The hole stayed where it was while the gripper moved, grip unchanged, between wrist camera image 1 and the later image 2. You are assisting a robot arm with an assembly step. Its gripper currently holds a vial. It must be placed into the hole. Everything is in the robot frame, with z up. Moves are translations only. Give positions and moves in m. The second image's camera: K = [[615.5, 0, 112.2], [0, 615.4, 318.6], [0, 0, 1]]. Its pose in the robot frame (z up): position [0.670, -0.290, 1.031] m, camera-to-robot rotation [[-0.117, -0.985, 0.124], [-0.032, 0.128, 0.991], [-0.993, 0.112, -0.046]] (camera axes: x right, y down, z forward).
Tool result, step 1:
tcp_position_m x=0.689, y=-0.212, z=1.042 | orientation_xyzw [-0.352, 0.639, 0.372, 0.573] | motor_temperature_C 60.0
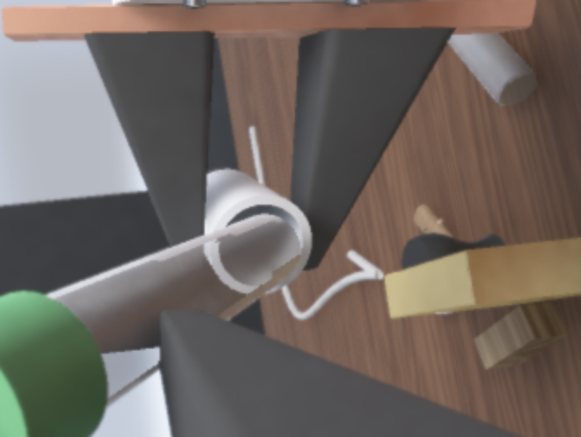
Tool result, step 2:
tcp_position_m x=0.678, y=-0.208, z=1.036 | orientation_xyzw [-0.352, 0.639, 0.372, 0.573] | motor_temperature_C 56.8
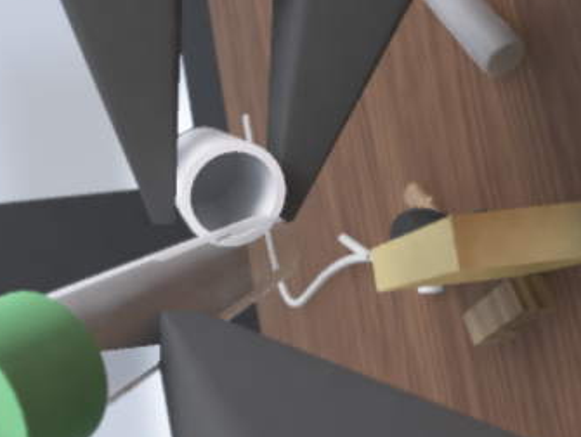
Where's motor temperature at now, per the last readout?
56.8 C

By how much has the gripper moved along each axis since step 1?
x=-0.011, y=0.004, z=-0.006
